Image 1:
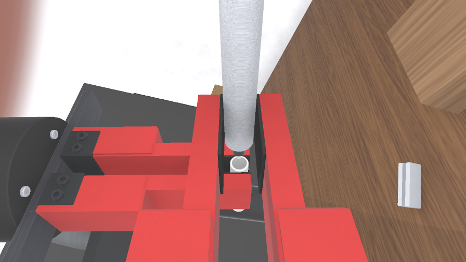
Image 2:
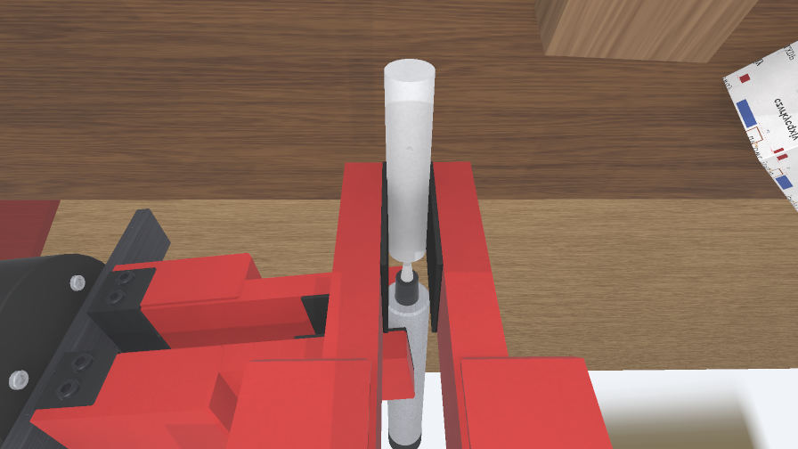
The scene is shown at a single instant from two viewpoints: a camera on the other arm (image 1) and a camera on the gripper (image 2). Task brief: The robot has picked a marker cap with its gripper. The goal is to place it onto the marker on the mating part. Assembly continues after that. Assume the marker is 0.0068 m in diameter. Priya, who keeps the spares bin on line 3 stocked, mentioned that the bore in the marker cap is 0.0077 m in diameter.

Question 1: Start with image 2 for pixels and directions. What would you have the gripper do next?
It's lined up and straight, so push it straight on.
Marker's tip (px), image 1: [238, 157]
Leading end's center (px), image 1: [239, 163]
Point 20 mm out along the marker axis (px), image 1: [238, 178]
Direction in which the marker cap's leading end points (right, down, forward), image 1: [-0.01, -0.64, -0.77]
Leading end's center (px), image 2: [407, 249]
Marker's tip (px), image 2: [407, 263]
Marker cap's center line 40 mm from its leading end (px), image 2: [409, 109]
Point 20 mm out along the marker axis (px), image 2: [408, 205]
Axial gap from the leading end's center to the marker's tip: 4.9 mm
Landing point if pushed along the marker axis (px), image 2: [407, 262]
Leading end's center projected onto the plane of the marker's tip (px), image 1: [239, 157]

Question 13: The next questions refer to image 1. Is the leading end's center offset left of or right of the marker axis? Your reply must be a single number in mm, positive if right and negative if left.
0.3

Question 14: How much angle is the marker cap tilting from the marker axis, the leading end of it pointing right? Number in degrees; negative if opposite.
0
